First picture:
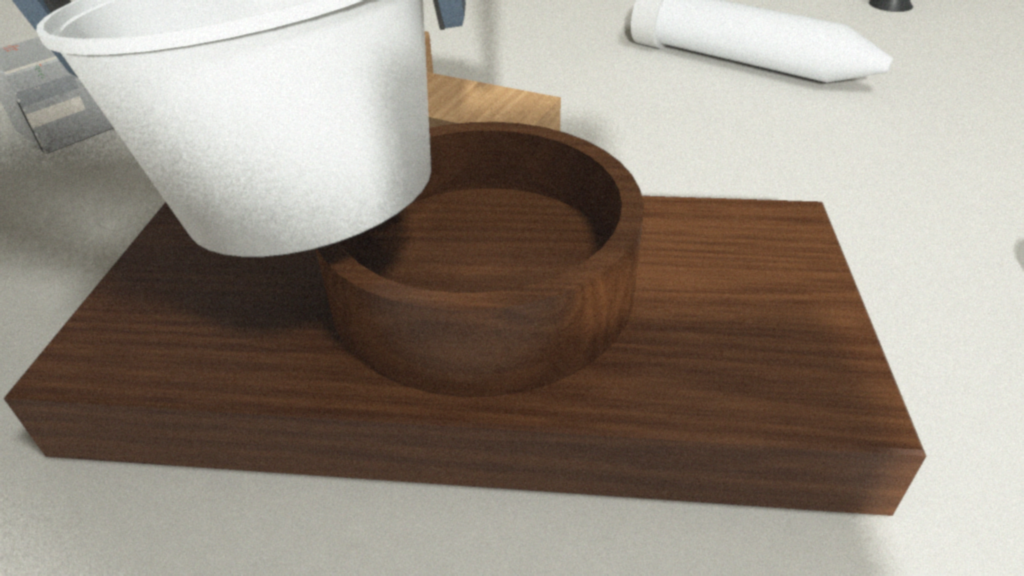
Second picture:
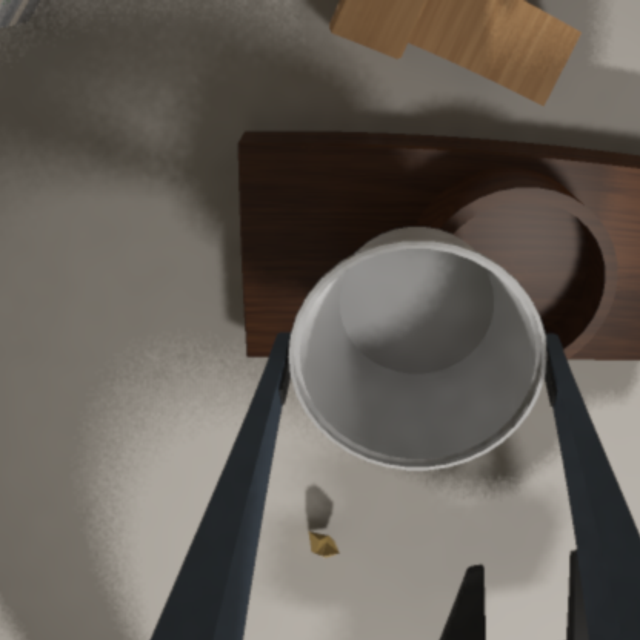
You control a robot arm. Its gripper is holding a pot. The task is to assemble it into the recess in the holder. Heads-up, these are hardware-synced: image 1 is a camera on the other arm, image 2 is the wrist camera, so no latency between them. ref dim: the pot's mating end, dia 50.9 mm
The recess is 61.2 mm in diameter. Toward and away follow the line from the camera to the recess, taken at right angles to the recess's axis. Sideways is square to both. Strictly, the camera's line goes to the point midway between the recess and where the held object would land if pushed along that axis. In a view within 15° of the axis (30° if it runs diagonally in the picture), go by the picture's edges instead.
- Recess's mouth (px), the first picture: (477, 199)
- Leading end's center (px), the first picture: (311, 189)
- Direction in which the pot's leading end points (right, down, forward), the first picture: [0.14, 0.81, 0.57]
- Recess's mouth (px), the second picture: (519, 289)
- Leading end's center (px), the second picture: (416, 304)
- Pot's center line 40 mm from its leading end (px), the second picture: (418, 362)
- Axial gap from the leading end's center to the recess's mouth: 0.39 cm
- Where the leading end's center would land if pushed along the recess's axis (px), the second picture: (415, 298)
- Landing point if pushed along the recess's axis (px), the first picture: (315, 205)
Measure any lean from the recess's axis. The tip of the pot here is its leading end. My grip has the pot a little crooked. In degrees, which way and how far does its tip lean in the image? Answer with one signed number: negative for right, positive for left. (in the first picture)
-5°
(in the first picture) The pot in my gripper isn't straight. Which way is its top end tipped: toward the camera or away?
Away from the camera.
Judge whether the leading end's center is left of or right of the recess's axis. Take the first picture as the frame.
Left
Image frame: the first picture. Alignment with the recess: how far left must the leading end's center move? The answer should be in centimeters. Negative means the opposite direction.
-3.41
